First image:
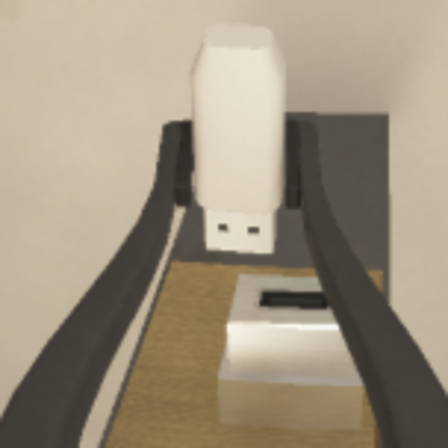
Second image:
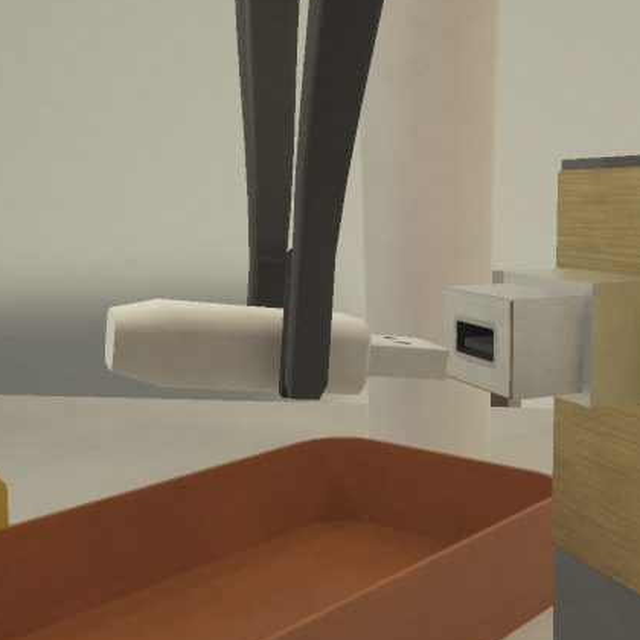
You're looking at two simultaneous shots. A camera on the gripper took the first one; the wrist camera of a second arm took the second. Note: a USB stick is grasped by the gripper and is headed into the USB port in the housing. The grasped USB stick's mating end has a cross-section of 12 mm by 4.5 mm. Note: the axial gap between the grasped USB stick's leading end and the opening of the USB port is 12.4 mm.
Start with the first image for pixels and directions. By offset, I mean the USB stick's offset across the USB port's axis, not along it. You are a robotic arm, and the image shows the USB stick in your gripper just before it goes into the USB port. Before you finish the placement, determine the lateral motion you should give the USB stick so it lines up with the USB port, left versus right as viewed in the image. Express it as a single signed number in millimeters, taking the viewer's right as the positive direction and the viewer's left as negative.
+9.6 mm
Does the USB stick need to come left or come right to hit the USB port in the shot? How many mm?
Right, 9.6 mm
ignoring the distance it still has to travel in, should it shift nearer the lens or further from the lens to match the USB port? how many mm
nearer the lens, 1.6 mm
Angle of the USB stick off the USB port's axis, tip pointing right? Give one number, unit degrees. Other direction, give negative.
-1.4
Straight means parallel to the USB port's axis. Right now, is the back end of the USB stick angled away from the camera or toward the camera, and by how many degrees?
Toward the camera, 7.8 degrees
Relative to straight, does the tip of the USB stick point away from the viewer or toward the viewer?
away
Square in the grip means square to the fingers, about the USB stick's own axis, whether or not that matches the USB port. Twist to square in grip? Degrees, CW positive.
-6.8°
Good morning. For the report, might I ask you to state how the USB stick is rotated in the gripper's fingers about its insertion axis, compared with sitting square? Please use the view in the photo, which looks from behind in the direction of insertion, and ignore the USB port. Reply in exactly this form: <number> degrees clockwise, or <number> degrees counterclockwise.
6.8 degrees clockwise
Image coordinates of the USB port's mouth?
(294, 300)
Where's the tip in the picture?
(240, 244)
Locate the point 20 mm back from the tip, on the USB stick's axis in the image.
(239, 158)
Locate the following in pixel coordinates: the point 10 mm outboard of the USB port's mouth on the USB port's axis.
(294, 258)
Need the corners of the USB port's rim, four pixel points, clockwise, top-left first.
(262, 289), (330, 292), (328, 309), (258, 306)
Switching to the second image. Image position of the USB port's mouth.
(474, 340)
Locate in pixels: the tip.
(431, 358)
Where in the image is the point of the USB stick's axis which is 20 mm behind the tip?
(297, 350)
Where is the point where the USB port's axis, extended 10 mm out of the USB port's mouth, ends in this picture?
(417, 345)
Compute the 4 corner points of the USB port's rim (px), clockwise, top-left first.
(456, 319), (494, 329), (494, 363), (456, 351)
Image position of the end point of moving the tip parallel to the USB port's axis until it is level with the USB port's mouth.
(505, 351)
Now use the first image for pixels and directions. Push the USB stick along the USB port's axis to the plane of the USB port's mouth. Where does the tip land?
(242, 296)
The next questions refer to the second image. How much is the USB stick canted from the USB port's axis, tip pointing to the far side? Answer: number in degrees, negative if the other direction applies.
-0.9
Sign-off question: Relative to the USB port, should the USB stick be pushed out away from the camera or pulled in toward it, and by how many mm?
Out away from the camera, 9.5 mm
